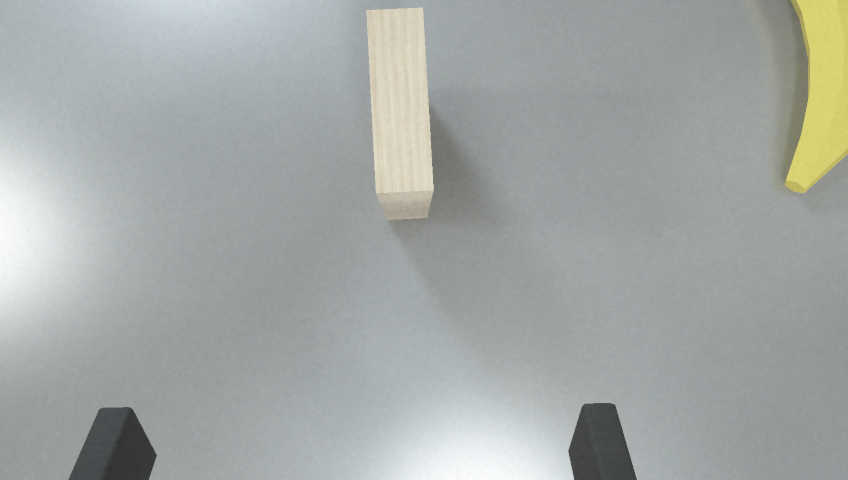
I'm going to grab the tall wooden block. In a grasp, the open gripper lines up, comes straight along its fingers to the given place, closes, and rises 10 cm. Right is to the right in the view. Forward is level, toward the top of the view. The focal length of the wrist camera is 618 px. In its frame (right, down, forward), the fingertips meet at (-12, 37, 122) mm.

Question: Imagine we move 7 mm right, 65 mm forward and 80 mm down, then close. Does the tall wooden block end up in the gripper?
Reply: Yes
